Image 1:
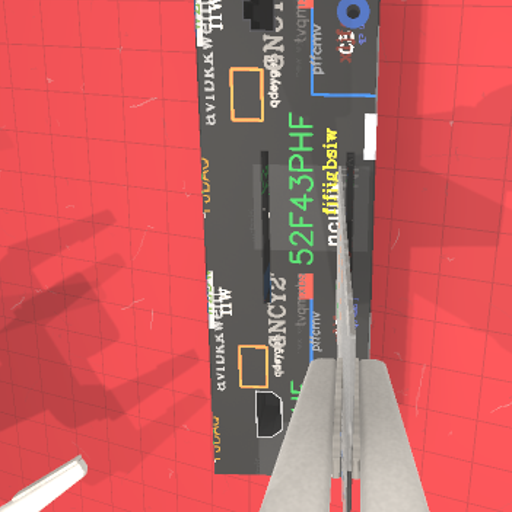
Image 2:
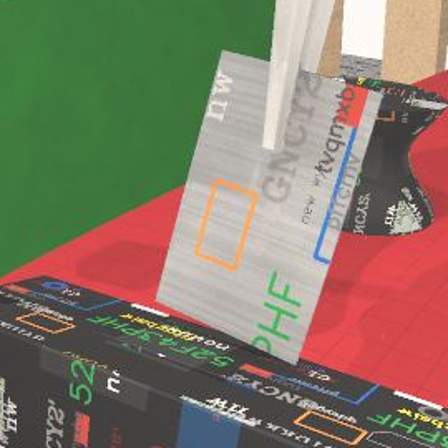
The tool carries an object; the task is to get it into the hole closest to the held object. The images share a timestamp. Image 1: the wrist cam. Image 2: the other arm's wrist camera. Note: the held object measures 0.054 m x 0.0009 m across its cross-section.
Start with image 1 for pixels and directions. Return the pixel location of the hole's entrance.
[349, 231]
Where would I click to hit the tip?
[338, 240]
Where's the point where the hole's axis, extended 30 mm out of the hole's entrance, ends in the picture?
[348, 267]
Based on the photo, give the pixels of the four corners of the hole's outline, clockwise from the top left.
[347, 153], [354, 153], [350, 304], [344, 304]
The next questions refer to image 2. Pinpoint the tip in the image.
[222, 331]
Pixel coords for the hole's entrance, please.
[221, 340]
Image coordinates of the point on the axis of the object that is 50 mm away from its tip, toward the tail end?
[266, 182]
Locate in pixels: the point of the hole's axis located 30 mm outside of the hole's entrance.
[235, 251]
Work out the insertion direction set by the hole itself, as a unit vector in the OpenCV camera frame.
[-0.13, 0.91, 0.39]
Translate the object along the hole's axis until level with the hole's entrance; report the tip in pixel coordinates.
[220, 344]
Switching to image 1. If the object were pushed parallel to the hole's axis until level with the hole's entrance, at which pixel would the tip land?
[338, 236]
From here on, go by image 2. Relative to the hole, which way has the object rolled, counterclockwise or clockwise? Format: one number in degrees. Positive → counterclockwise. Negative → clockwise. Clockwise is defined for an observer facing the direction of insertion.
0
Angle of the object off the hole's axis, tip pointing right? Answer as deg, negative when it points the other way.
-7
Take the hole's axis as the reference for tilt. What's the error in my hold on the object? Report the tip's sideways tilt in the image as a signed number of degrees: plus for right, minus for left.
-7°
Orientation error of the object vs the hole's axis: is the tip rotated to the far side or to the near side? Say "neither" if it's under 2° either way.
neither
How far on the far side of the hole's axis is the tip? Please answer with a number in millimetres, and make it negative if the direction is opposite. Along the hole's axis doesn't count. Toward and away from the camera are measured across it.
-4.0
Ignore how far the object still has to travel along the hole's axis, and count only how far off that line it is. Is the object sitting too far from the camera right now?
No
